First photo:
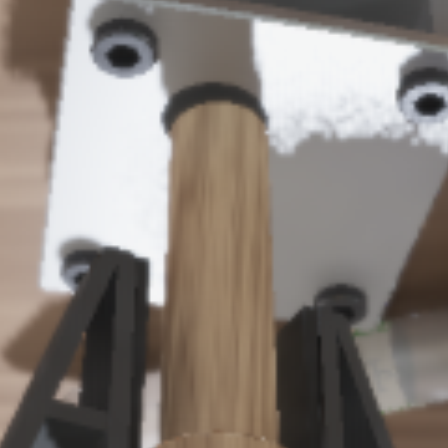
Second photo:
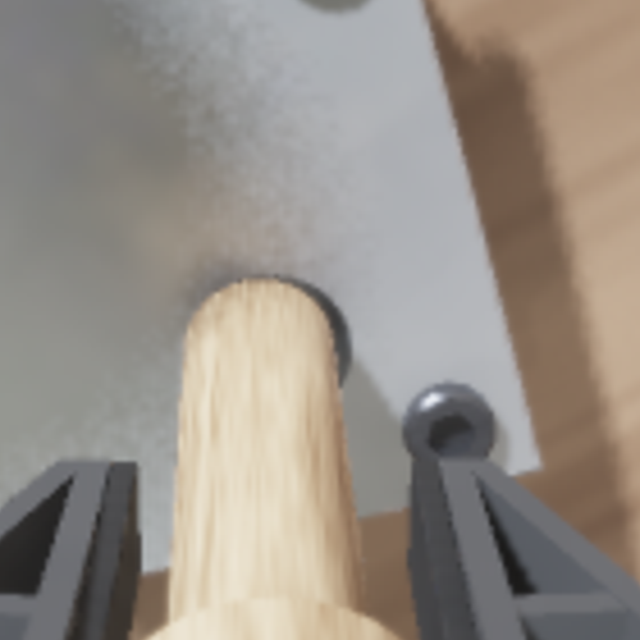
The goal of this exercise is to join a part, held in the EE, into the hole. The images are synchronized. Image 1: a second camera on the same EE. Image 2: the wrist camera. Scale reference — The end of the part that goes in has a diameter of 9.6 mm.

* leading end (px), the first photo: (218, 139)
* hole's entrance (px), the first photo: (214, 121)
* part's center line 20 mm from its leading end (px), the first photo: (218, 295)
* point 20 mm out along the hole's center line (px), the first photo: (206, 283)
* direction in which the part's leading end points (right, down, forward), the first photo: [0.00, -0.77, 0.63]
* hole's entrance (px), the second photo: (271, 351)
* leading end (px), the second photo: (259, 348)
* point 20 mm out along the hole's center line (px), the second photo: (281, 485)
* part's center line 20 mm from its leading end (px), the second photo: (264, 506)
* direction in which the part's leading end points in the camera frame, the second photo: [-0.02, -0.29, 0.96]
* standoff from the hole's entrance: 1.4 mm
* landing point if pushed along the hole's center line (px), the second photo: (258, 340)
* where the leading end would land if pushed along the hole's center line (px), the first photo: (219, 129)

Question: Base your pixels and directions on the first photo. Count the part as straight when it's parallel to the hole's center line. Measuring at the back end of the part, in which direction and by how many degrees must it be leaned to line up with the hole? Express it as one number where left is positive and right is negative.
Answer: +2°

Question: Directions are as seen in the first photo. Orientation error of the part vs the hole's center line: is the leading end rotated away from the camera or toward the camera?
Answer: away

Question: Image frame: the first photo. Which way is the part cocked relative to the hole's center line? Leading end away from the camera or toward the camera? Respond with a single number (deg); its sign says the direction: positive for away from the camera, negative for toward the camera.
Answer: +3

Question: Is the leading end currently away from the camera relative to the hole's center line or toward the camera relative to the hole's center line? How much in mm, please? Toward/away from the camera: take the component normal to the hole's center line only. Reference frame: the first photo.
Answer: away, 1.0 mm

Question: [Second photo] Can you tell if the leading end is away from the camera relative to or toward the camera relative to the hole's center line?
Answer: toward

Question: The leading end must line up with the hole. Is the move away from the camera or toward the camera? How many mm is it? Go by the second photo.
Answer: away, 0.8 mm
